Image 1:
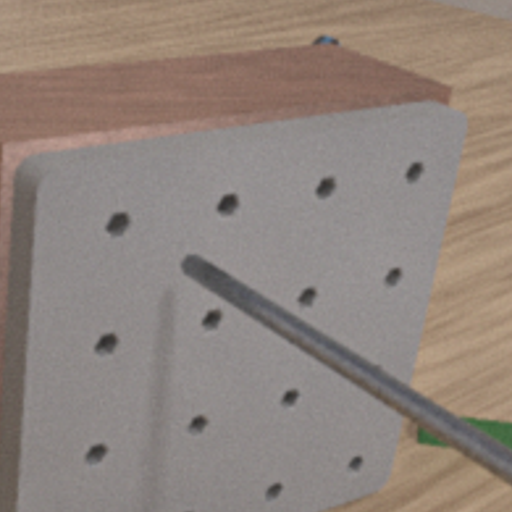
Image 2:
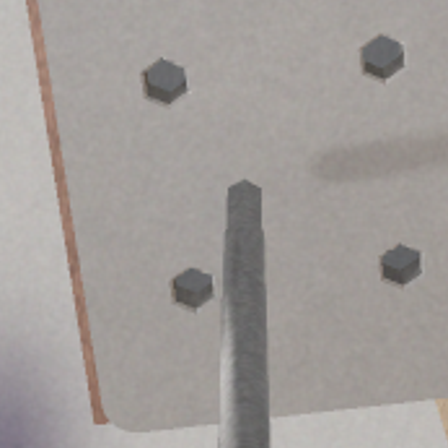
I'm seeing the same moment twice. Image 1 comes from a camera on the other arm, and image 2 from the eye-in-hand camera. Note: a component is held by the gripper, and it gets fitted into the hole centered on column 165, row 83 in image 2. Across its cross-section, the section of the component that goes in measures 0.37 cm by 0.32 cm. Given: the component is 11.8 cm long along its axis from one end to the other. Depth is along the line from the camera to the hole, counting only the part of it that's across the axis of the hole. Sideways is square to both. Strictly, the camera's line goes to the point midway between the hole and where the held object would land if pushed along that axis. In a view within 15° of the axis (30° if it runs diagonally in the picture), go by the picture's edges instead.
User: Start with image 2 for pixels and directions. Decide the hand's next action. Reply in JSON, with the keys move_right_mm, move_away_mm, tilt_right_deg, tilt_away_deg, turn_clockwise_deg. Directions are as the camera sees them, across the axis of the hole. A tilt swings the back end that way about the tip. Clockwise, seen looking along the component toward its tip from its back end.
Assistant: {"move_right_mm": -7.7, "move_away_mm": -9.5, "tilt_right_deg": 1, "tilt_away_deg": -1, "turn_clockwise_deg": -7}
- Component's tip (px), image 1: [188, 263]
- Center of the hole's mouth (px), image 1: [228, 206]
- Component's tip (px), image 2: [244, 196]
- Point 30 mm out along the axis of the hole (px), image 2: [154, 192]
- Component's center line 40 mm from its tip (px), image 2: [244, 395]
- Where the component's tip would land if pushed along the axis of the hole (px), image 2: [243, 179]
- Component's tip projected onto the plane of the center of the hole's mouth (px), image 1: [171, 252]
